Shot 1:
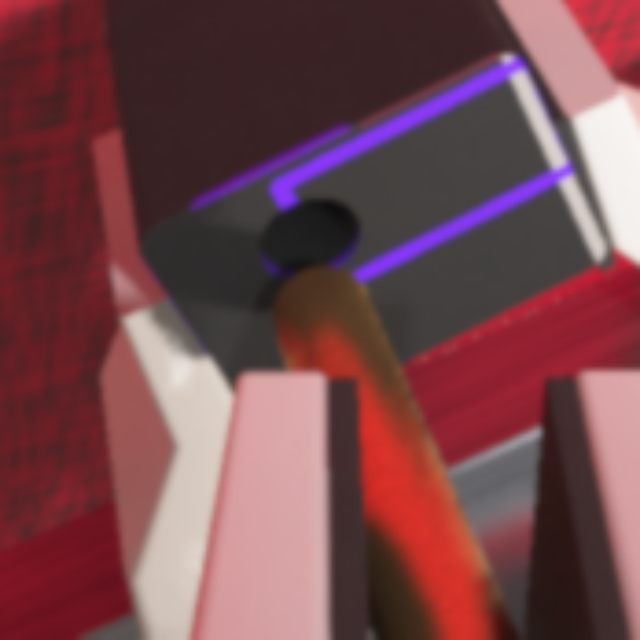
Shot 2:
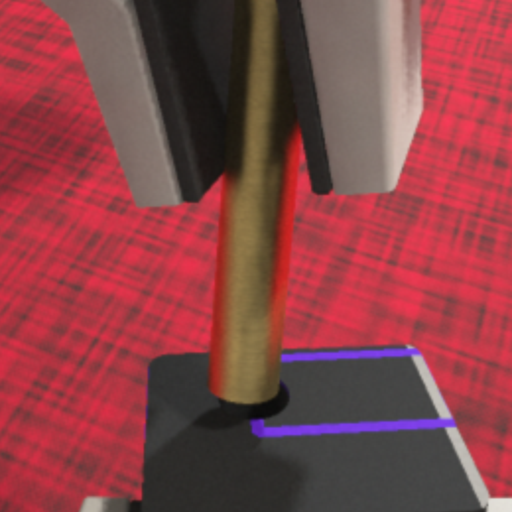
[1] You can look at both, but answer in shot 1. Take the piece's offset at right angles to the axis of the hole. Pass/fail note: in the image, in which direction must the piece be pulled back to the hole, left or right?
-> Right

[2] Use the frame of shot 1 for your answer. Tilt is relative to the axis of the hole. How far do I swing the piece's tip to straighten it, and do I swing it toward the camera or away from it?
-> 13°, toward the camera

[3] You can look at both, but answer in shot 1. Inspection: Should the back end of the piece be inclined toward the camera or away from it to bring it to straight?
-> The back end should be inclined 13° away from the camera.

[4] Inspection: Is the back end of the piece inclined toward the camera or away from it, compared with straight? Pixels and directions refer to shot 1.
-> The back end is inclined 13° toward the camera.

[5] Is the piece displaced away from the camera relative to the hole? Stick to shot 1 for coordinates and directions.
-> Yes

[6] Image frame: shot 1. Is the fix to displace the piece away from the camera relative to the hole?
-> No
